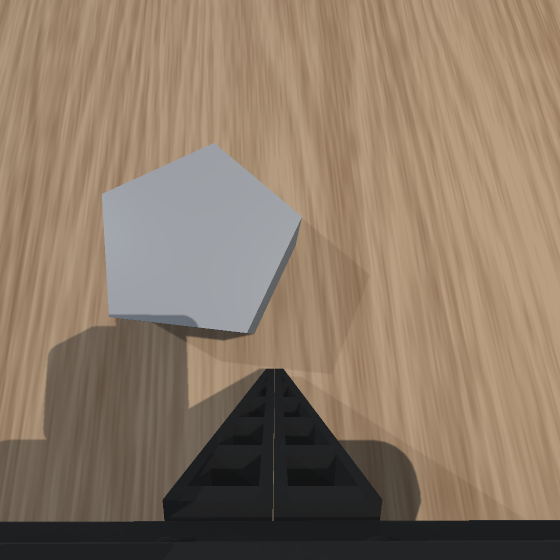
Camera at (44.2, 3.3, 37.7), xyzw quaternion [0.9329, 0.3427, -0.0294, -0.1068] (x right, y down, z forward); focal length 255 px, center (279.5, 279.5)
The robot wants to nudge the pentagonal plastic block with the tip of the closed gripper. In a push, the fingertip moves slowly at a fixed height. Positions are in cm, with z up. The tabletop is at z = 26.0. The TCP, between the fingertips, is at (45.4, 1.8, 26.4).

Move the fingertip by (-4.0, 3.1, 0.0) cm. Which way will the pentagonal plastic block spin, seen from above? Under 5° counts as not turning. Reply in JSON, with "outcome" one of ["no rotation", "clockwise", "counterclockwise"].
{"outcome": "counterclockwise"}
